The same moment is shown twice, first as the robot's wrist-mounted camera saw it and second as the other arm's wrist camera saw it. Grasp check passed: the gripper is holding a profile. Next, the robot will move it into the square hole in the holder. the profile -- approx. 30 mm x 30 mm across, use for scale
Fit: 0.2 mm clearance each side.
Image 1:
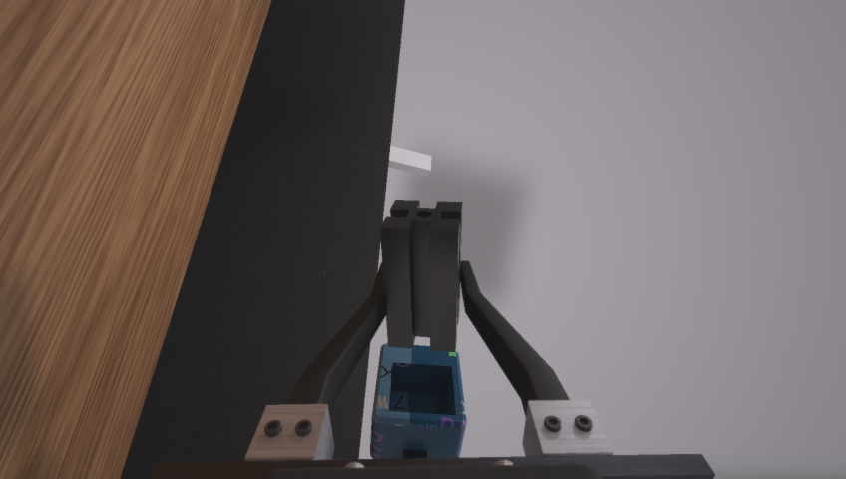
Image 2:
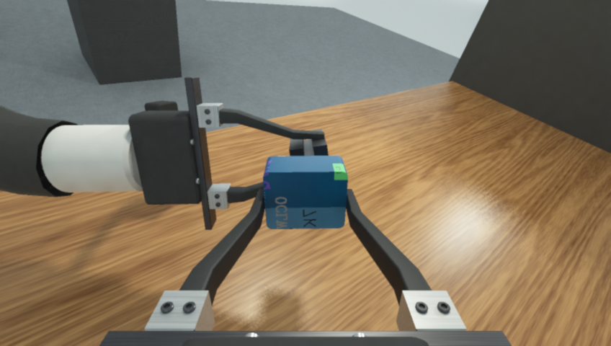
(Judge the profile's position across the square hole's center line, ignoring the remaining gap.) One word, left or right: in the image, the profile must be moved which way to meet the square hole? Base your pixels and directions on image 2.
left
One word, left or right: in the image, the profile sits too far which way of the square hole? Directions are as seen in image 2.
right
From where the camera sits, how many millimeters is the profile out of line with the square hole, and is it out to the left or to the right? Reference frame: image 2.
10.6 mm, to the right
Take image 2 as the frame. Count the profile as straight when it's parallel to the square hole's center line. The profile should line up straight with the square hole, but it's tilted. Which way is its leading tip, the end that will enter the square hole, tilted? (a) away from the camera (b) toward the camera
b
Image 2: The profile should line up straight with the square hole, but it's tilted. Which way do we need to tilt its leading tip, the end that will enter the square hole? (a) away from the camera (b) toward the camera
a
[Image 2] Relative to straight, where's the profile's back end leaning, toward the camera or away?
It's leaning away from the camera.
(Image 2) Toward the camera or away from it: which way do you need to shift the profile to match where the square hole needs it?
Toward
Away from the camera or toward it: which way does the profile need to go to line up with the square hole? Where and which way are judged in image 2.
toward
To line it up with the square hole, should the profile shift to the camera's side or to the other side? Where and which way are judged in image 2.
the camera's side
